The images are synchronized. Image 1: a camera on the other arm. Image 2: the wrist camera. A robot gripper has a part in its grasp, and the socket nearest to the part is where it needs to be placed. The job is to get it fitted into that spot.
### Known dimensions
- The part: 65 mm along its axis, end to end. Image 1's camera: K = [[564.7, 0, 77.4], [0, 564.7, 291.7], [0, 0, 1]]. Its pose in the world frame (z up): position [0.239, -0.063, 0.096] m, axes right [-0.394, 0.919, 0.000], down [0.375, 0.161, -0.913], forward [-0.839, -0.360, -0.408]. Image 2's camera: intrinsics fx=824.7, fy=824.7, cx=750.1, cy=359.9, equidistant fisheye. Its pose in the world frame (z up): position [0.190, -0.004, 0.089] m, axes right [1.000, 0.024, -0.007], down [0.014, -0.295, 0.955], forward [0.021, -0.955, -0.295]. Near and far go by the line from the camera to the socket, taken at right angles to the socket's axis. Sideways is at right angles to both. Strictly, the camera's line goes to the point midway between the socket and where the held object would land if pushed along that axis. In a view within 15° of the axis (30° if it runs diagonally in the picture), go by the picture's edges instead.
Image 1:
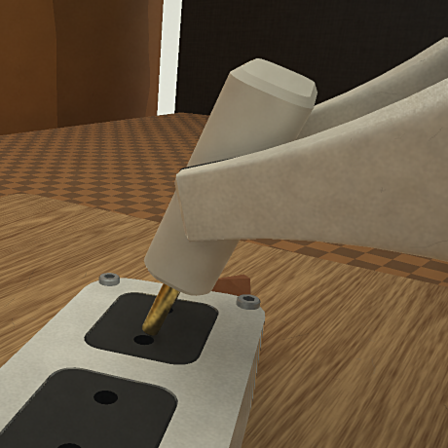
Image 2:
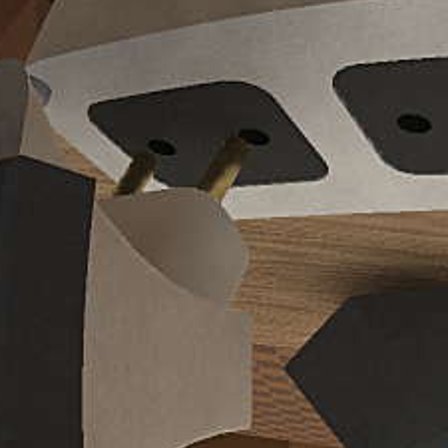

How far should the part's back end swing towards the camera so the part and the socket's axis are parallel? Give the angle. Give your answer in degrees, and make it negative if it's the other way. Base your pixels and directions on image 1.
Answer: -7
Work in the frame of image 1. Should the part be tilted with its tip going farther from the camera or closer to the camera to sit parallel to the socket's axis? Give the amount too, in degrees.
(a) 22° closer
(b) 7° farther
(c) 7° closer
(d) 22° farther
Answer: c
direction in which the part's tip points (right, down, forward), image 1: [-0.31, 0.79, 0.53]
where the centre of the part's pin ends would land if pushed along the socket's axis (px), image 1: (158, 321)
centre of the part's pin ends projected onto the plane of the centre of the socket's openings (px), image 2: (194, 141)
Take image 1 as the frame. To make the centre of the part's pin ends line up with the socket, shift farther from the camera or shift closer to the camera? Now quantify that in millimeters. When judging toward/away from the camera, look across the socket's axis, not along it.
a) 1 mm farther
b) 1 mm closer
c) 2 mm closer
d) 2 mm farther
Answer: c
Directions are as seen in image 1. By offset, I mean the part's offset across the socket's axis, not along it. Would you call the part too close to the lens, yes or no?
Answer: No
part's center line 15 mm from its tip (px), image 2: (149, 219)
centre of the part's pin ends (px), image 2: (191, 152)
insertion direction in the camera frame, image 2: [0.01, -0.96, 0.29]
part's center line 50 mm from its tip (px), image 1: (247, 141)
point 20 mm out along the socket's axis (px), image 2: (172, 261)
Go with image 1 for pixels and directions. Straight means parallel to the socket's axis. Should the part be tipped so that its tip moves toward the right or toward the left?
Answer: Its tip should move toward the right.
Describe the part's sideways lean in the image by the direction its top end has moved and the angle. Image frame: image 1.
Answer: Right, 20°
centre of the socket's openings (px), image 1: (154, 324)
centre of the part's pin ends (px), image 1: (158, 314)
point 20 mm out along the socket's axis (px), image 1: (158, 253)
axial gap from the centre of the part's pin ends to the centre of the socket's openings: 2 mm
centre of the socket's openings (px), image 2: (206, 142)
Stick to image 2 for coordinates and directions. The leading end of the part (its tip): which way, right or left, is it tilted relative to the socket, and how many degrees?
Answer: Right, 13°
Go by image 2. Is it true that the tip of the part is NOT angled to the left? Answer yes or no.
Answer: yes
